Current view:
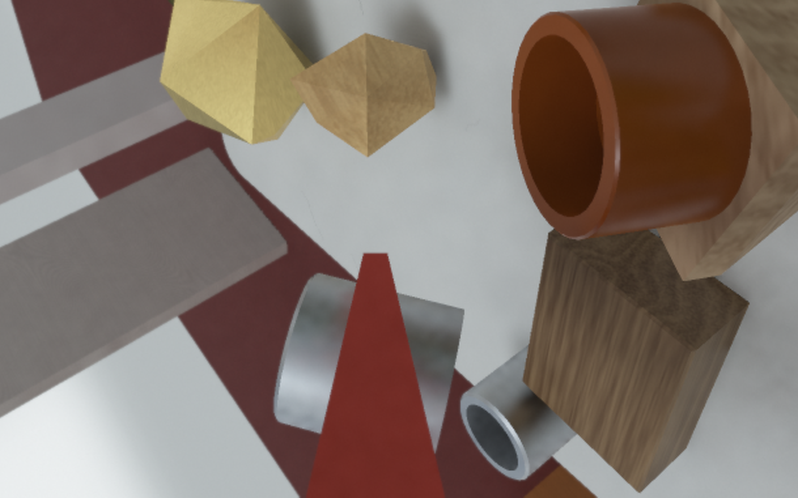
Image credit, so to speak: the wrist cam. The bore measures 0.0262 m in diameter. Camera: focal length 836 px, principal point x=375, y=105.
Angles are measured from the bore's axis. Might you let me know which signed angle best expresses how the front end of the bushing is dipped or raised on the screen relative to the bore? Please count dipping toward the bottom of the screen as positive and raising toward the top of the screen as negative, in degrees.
+22°
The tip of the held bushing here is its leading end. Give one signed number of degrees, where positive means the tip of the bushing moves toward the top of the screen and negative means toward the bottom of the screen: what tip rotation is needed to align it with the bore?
22
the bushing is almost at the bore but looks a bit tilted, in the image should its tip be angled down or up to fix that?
its tip should be angled up.
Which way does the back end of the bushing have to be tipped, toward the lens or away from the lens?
Toward the lens
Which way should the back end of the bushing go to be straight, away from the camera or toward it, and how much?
Toward the camera, 17 degrees.
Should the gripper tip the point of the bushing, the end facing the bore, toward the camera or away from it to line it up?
Away from it
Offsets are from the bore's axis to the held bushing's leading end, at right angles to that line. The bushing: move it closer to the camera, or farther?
Closer
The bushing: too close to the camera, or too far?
Too far
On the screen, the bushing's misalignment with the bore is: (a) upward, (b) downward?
(b) downward
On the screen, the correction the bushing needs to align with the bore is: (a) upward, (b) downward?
(a) upward
